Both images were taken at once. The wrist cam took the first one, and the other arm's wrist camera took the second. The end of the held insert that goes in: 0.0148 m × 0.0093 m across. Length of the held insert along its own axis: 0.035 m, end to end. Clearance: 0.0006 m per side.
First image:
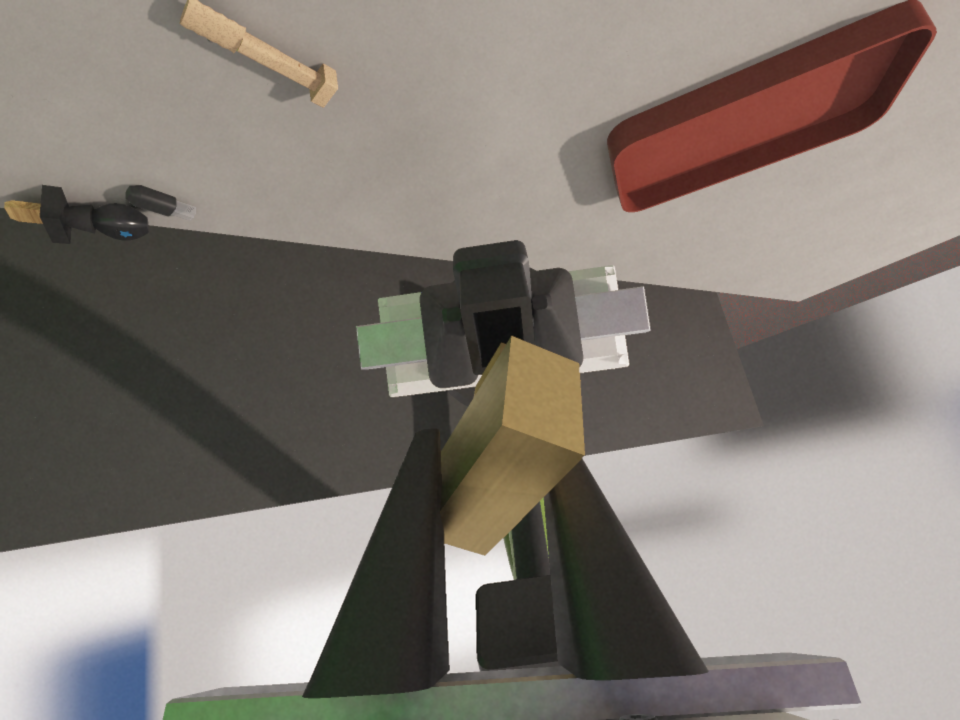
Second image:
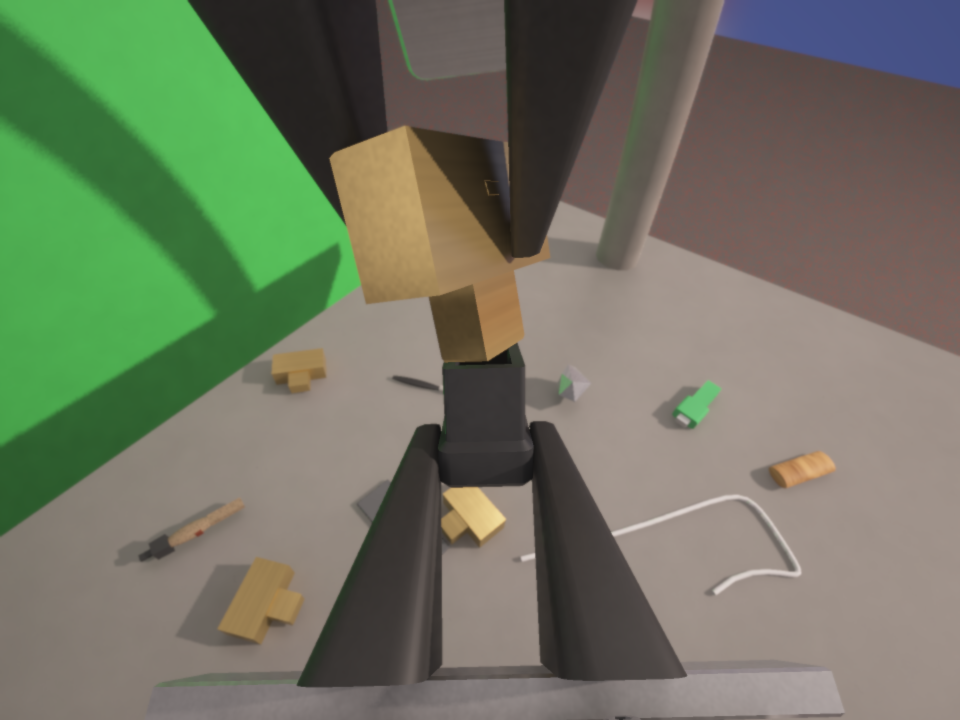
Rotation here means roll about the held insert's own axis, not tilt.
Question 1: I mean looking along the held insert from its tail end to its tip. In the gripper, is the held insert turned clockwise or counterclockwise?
Clockwise
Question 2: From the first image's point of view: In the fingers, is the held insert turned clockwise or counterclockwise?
Clockwise
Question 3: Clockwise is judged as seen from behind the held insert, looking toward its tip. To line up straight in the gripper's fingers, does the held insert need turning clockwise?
No
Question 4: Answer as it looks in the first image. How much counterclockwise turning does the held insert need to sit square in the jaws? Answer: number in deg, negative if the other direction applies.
+26
